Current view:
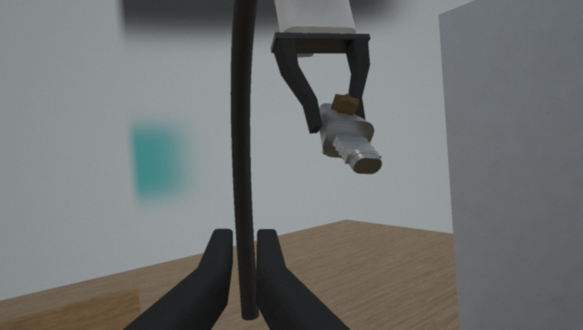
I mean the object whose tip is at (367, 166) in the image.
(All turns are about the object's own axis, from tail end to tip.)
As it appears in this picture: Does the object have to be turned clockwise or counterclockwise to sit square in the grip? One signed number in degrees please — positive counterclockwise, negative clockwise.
9
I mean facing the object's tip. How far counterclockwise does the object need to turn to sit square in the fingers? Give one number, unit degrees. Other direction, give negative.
9
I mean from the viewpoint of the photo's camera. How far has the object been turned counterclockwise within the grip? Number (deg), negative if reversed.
-9
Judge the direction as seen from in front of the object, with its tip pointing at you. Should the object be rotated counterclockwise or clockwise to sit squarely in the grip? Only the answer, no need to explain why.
Counterclockwise
